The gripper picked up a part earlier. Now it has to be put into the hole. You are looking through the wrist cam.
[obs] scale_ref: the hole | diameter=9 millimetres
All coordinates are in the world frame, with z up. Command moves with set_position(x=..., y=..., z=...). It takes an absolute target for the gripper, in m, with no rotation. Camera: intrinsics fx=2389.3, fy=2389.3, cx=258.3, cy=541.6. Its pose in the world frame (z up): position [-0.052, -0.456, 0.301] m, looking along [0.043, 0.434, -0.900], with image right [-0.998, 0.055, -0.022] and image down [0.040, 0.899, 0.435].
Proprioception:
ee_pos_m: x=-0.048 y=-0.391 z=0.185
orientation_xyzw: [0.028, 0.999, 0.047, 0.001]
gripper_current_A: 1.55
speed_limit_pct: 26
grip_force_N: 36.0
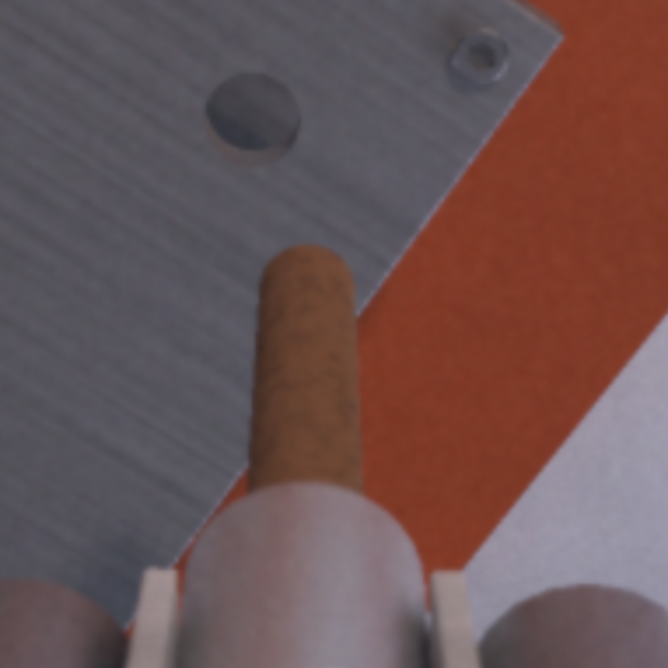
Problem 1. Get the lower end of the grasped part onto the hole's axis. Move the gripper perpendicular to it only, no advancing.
set_position(x=-0.043, y=-0.393, z=0.185)
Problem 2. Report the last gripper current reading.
1.55 A
